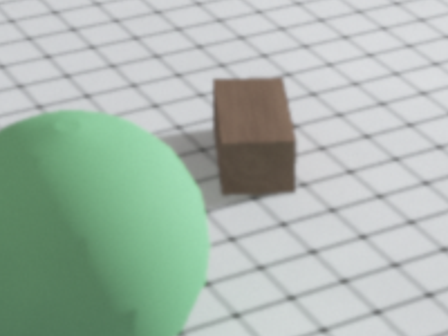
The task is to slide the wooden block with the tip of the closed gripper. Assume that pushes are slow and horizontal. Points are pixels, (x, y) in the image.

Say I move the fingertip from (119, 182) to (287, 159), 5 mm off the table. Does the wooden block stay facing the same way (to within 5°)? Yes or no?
No
